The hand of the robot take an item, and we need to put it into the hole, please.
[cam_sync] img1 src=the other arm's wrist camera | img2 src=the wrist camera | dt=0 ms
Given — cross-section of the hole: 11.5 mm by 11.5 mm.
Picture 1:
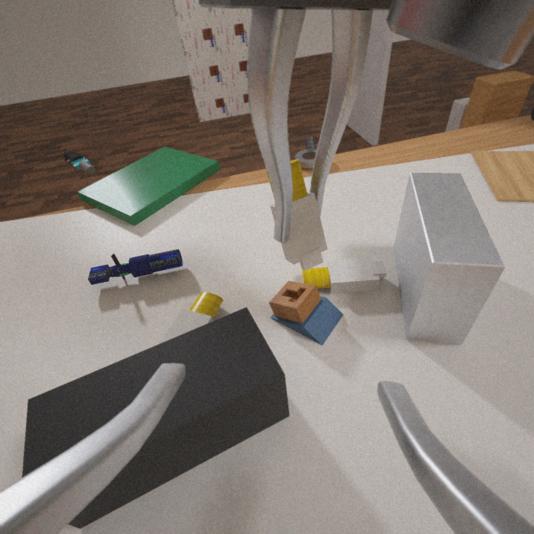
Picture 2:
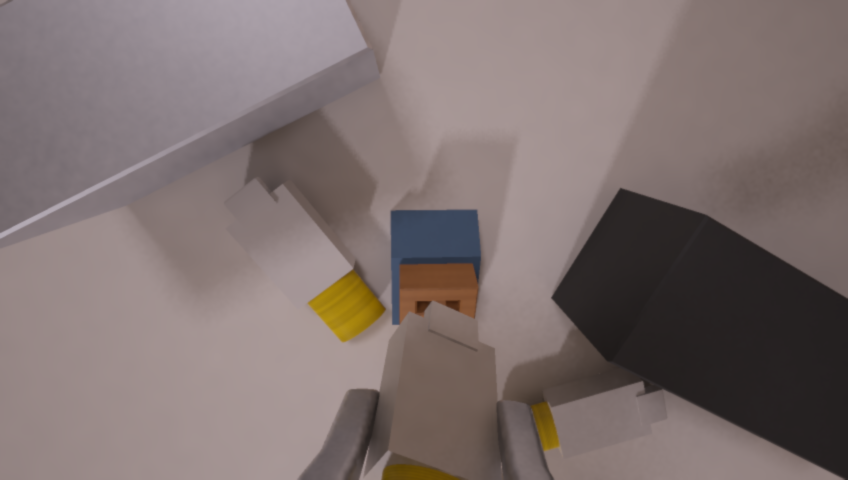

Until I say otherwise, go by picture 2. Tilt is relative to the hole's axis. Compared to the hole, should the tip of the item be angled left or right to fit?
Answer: Left.
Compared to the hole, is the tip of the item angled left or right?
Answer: Right.
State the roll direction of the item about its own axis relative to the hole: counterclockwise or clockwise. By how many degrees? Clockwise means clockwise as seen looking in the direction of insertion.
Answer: 25.8 degrees clockwise
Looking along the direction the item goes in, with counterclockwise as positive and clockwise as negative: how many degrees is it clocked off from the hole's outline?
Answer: -25.8°
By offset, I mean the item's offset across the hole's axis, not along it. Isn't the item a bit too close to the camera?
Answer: Yes
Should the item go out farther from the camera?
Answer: Yes
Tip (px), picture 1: (309, 263)
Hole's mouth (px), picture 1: (292, 293)
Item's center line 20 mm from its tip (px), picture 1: (299, 227)
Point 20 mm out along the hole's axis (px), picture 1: (280, 265)
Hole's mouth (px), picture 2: (438, 318)
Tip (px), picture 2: (442, 325)
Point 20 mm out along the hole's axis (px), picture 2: (445, 377)
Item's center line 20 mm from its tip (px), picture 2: (437, 407)
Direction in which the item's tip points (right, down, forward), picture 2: [0.08, -0.57, 0.81]
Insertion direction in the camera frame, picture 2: [-0.06, -0.55, 0.83]
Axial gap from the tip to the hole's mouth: 2.20 cm
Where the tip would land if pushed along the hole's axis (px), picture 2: (434, 263)
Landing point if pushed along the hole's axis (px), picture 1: (320, 296)
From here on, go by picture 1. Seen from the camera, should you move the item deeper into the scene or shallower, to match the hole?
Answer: Deeper
